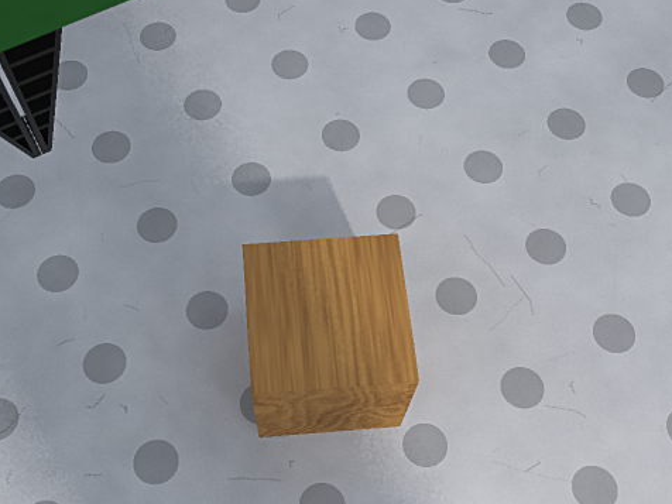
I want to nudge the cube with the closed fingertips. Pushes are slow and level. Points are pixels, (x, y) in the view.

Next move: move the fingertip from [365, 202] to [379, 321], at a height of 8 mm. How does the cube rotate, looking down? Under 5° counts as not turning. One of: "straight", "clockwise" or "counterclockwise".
clockwise
